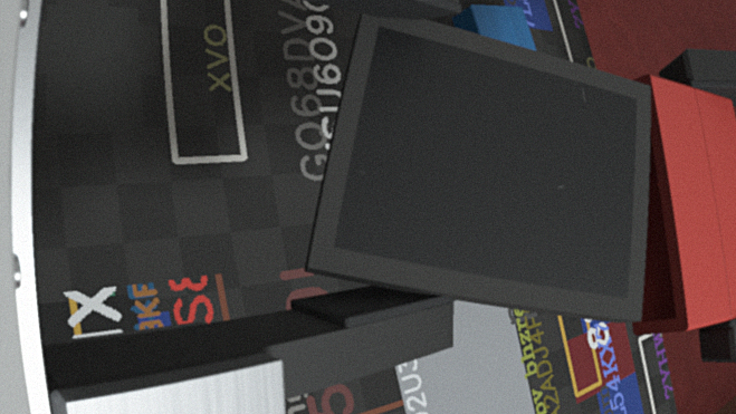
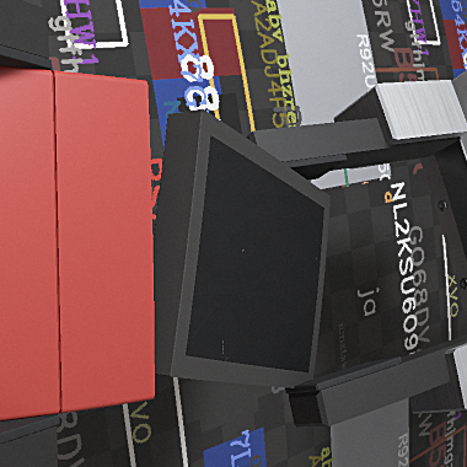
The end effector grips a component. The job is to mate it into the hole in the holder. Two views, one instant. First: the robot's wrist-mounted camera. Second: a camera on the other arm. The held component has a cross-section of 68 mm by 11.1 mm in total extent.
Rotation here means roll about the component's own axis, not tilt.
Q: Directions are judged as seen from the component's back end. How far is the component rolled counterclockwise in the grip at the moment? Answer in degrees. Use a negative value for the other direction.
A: 17
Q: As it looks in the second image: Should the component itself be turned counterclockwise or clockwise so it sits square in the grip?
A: counterclockwise
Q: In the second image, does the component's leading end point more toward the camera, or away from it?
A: toward
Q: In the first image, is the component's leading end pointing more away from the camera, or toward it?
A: away
